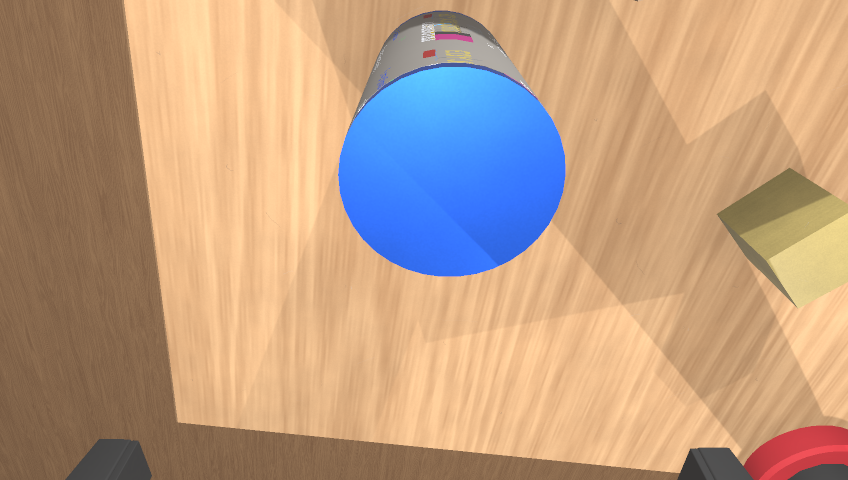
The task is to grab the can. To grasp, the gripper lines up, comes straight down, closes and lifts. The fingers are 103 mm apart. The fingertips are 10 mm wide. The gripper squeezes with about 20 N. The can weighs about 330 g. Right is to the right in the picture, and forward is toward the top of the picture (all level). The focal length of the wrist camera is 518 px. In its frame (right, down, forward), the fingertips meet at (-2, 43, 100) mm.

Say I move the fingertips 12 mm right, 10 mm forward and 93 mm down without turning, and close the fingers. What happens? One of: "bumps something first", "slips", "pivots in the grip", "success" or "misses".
success

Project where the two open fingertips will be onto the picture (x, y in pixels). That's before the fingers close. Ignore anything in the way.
(302, 201) and (607, 206)

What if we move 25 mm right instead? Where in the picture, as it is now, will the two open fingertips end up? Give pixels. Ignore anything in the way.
(277, 457) and (811, 465)

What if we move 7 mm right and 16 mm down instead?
(213, 394) and (683, 401)

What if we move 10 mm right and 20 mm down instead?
(231, 380) and (688, 387)
